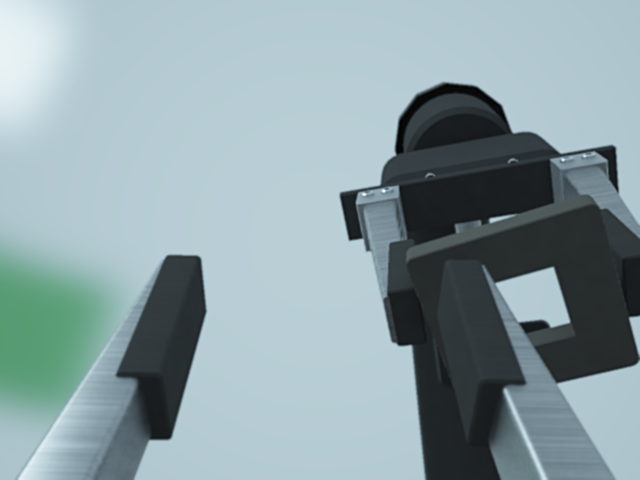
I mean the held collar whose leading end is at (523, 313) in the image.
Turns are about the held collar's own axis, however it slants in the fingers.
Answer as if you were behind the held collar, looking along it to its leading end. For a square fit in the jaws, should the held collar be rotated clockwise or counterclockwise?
counterclockwise
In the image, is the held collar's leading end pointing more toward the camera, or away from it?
toward
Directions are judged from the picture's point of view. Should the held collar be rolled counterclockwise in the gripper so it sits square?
no
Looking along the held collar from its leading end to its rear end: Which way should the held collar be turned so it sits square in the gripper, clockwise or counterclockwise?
clockwise
